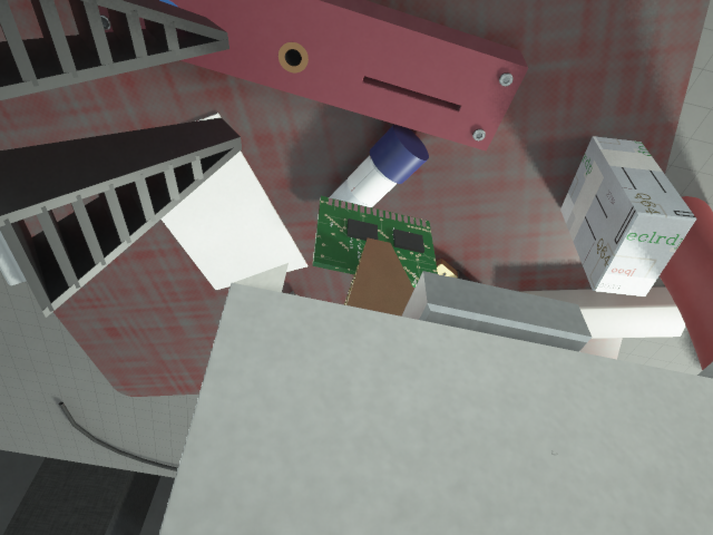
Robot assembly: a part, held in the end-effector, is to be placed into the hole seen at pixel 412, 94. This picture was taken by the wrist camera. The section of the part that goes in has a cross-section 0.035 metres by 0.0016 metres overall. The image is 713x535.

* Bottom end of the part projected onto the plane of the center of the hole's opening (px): [379, 142]

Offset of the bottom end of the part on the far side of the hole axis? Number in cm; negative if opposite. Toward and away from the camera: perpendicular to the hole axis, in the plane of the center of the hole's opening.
+1.9

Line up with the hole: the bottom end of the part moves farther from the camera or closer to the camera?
Closer

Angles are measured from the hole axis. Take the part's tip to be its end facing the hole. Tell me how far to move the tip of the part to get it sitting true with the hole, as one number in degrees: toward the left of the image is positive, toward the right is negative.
-3°
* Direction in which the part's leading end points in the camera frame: [0.01, -0.66, 0.75]
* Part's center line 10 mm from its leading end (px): [376, 229]
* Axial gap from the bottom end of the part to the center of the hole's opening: 4.3 cm
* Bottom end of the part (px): [375, 210]
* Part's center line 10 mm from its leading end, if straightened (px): [374, 229]

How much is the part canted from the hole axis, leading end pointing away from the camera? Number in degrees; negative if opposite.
0
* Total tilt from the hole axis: 3°
